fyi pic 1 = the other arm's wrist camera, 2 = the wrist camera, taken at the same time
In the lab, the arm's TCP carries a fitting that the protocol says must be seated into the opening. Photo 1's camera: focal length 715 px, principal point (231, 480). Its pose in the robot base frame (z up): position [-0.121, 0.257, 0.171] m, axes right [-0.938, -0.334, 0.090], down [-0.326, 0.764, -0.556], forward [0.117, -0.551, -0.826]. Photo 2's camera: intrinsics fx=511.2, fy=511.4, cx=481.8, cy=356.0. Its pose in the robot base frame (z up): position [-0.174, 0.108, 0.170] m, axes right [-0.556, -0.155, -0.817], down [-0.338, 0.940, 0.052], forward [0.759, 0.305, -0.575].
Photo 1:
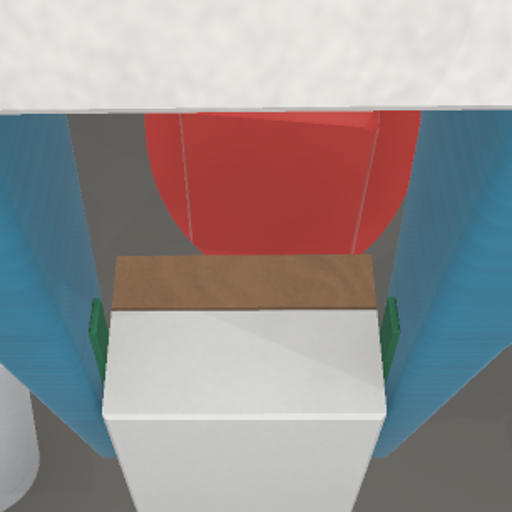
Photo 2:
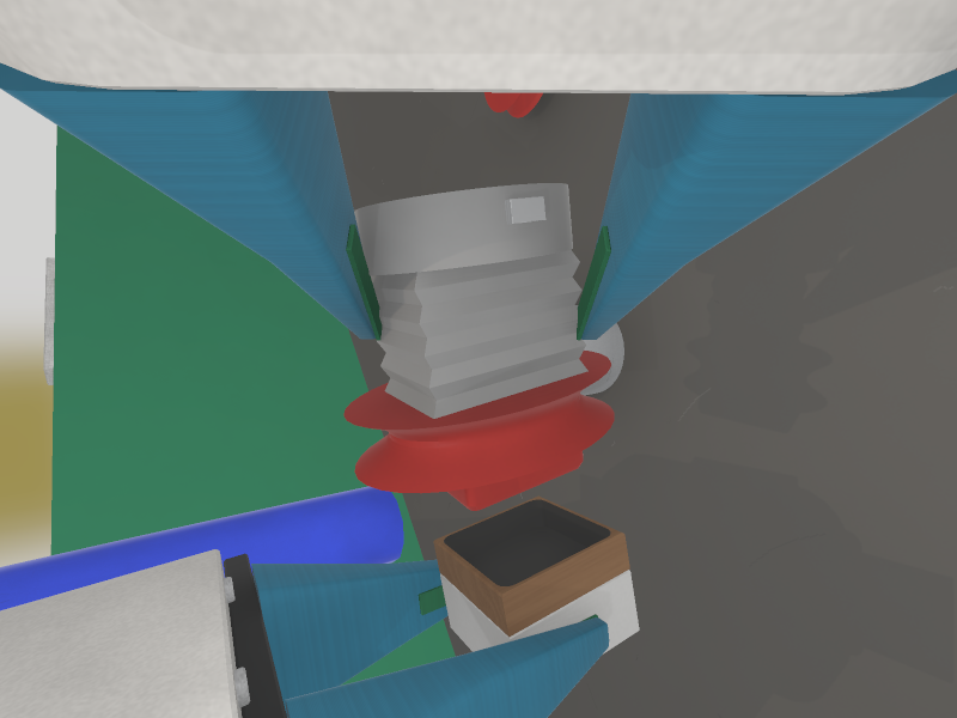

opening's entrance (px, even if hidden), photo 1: (243, 330)
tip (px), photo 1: (273, 195)
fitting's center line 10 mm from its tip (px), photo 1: (280, 147)
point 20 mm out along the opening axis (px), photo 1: (243, 227)
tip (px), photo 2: (495, 466)
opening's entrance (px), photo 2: (523, 536)
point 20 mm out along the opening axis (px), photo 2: (509, 454)
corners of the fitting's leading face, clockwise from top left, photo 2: (415, 466), (511, 432), (582, 466), (473, 512)
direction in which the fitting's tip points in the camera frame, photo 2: [0.12, 0.97, 0.23]
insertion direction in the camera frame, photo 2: [0.18, 0.98, 0.12]
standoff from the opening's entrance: 20 mm
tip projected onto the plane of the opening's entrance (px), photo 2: (511, 553)
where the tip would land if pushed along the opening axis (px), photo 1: (276, 302)

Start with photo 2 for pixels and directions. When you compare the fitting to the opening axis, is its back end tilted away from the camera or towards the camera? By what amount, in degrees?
6° towards

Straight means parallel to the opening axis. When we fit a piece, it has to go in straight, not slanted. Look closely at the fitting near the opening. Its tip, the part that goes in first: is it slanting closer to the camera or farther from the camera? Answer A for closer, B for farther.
B

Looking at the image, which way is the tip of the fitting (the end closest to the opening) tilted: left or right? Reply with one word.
left

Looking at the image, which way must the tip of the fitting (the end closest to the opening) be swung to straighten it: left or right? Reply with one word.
right

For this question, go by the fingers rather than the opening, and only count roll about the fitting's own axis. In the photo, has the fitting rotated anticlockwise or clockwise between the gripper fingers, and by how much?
It has rotated 31° anticlockwise between the fingers.

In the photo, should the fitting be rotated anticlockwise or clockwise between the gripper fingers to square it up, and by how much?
It should be rotated 31° clockwise between the fingers.

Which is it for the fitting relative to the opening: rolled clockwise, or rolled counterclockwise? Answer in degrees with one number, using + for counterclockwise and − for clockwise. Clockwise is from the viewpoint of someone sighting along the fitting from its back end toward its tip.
0

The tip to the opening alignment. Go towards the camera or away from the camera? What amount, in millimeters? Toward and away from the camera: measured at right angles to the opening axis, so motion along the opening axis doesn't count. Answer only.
7 mm away

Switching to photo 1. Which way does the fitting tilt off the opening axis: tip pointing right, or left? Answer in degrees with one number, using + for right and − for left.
-7

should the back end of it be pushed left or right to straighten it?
left

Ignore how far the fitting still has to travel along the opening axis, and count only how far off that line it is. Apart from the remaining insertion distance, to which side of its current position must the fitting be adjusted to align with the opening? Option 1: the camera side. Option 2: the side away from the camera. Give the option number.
2

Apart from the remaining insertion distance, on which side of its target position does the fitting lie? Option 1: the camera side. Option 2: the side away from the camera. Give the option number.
1
